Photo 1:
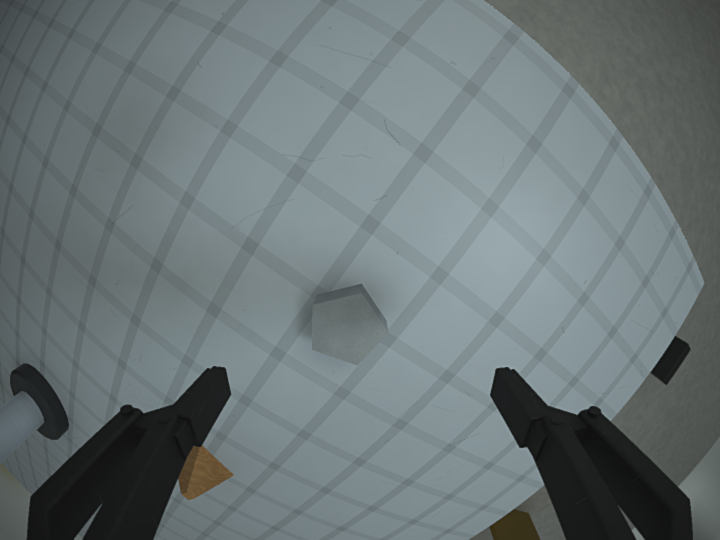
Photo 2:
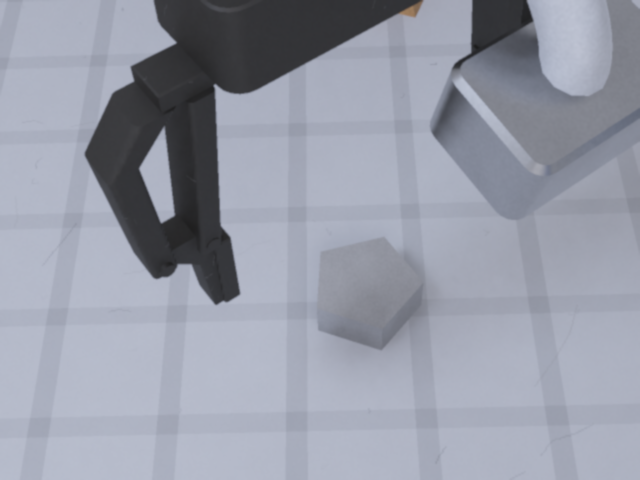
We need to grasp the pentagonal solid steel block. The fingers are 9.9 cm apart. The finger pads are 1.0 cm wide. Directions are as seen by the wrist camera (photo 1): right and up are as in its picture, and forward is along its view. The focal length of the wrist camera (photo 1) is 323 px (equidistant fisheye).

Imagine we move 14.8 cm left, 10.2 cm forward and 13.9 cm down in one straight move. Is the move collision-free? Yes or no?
Yes

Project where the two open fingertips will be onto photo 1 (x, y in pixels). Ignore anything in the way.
(145, 466) and (240, 489)

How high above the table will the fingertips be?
0.9 cm
